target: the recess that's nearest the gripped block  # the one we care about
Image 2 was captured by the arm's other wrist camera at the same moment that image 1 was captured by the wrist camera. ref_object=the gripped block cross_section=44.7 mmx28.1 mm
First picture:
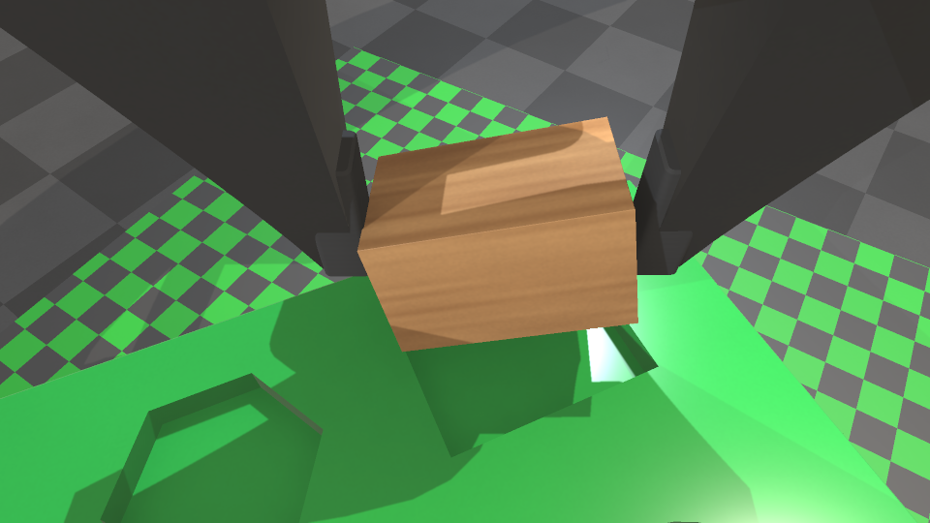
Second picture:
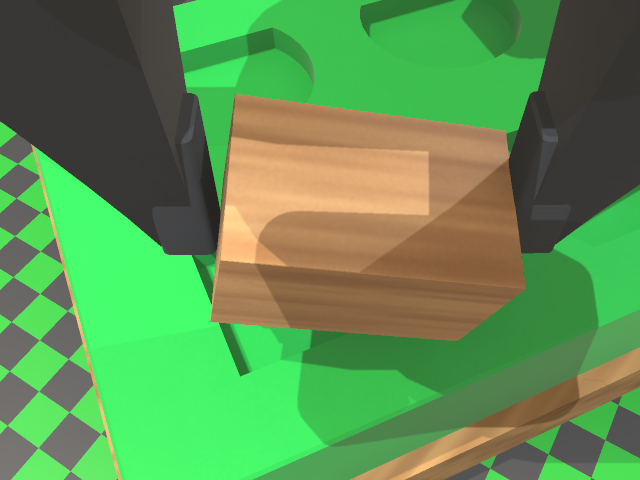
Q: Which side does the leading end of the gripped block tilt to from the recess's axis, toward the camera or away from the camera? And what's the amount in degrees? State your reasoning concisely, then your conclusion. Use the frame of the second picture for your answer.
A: Leading end at (337, 259)
20 mm back along its center line: (365, 209)
If it were straight, that would be at (340, 189)
The difference has a component of 16.6 px toward the camera
At about 4.82 px/mm, that's 16.6 / 4.82 = 3.4 mm
Its rear end leans asin(3.4 / 20) = 10° that way, so its leading end points away from the camera
So: Away, 10°
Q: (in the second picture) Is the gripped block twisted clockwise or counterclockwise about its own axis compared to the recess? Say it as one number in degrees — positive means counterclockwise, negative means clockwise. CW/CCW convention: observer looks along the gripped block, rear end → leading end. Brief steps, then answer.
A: Across its leading end, its midline runs from (216, 247) to (451, 270)
Matched to the recess, that would run from (223, 295) to (439, 227)
So it's rolled about 24° clockwise
So: -24
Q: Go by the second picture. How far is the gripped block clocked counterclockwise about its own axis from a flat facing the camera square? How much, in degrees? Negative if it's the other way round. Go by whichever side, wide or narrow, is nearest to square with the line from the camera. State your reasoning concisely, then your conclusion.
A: Across its leading end, its midline runs from (216, 247) to (451, 270)
Square to the camera, that would run from (233, 201) to (443, 318)
So it's rolled about 26° counterclockwise
So: +26
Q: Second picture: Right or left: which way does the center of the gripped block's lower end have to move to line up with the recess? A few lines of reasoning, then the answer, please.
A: Leading end at (337, 259), recess at (322, 270)
Gap along the axis ≈ 14.0 mm
Pushed straight in, it lands at (336, 298)
Its miss has a component of 14.4 px right
Scale that way ≈ 4.86 px/mm
Offset = 14.4 / 4.86 = 3.0 mm
So: Left
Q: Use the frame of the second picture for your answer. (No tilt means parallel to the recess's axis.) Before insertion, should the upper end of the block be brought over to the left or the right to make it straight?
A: left
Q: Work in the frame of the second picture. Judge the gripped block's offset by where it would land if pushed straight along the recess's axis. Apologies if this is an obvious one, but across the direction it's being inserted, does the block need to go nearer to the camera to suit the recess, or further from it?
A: further
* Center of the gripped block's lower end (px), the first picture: (513, 285)
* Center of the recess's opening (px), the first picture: (524, 347)
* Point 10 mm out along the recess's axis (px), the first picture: (527, 324)
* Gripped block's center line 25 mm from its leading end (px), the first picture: (492, 187)
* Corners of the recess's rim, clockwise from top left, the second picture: (190, 252), (390, 183), (460, 288), (240, 376)
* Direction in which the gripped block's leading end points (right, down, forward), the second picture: [-0.20, 0.42, 0.88]
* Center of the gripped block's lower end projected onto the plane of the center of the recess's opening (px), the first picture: (510, 320)
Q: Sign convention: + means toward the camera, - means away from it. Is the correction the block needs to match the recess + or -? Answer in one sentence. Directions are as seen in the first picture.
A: The correction is +.
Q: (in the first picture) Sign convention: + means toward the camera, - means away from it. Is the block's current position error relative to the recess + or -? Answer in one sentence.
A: The error is -.
